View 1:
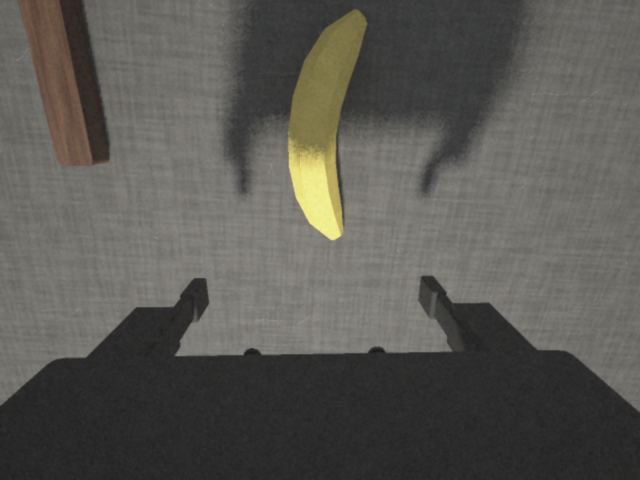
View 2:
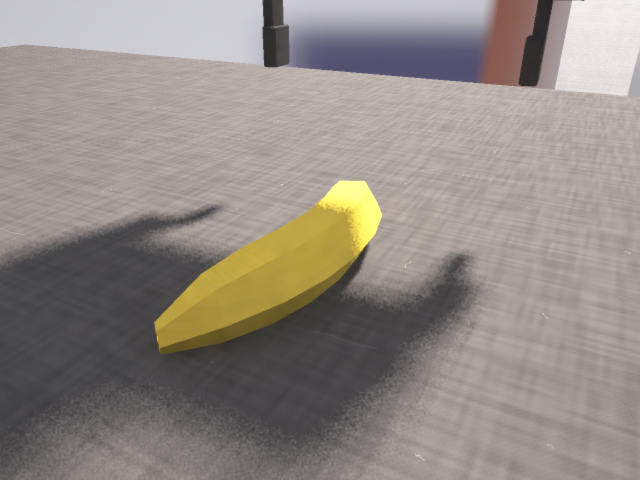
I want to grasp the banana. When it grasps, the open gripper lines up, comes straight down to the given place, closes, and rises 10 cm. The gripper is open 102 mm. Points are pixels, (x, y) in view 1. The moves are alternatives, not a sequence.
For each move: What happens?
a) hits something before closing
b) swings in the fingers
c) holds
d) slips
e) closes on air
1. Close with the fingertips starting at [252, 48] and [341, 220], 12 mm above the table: a
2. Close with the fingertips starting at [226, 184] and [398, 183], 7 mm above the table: c
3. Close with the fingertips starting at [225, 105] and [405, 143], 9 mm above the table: c
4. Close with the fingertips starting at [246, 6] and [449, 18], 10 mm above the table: d
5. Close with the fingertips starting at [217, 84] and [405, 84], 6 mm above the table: c
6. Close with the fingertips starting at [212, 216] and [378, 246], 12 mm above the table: d
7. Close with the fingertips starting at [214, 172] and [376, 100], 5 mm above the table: c
